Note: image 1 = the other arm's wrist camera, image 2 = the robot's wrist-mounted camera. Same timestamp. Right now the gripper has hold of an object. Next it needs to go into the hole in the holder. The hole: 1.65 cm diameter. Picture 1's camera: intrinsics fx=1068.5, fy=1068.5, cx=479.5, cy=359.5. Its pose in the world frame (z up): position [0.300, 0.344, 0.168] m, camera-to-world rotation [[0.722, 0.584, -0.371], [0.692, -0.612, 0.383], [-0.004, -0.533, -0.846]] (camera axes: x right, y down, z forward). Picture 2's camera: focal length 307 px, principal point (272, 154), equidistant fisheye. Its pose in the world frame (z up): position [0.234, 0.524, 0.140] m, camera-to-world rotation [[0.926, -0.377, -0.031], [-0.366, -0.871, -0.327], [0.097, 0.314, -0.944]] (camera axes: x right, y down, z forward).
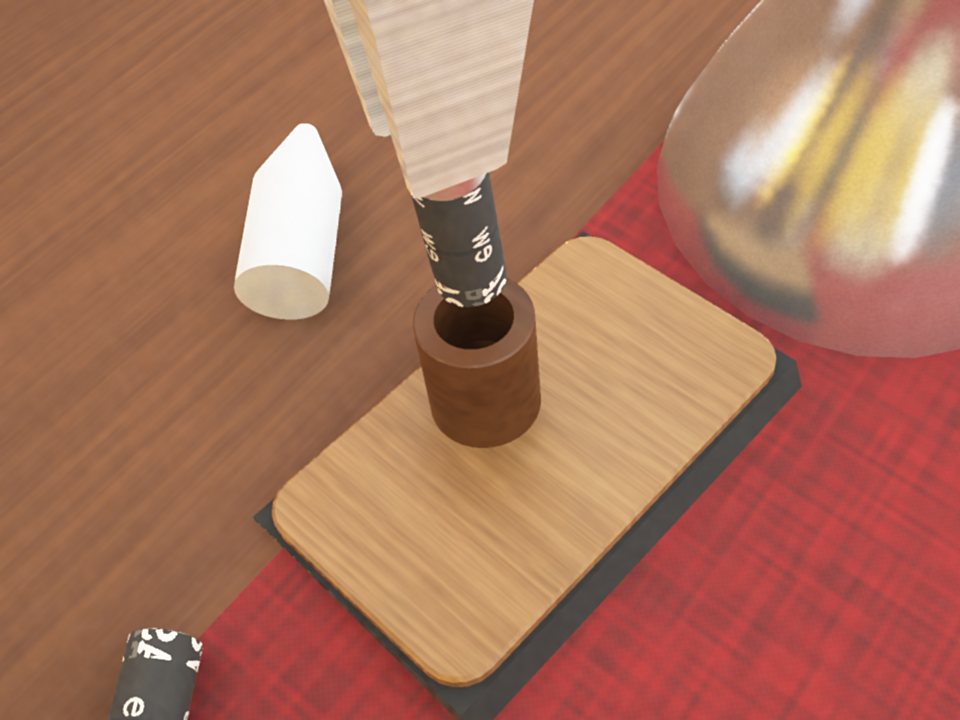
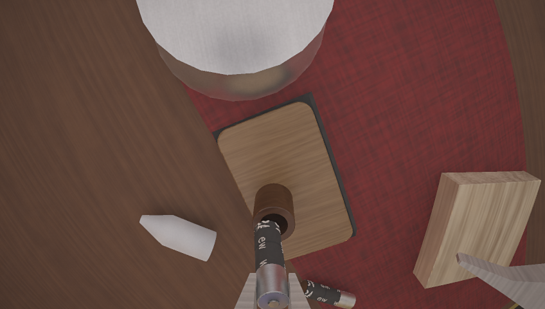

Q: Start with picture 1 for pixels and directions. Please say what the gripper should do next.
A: Tilt the object's tail end 3° to the right and 6° further from the camera, pivoting on its leading end. Shift the object 4 mm nearer to the camera. Then push it straight in.
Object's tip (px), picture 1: (471, 278)
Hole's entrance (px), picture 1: (473, 317)
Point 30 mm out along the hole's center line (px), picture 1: (458, 212)
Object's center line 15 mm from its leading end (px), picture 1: (460, 232)
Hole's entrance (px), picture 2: (273, 225)
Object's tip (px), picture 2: (266, 230)
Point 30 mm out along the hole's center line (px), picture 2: (273, 259)
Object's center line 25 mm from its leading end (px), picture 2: (269, 262)
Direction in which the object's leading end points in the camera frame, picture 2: [-0.07, -0.42, 0.90]
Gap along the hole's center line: 7 mm
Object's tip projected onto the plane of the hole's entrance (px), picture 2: (267, 222)
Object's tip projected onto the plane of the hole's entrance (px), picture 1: (474, 301)
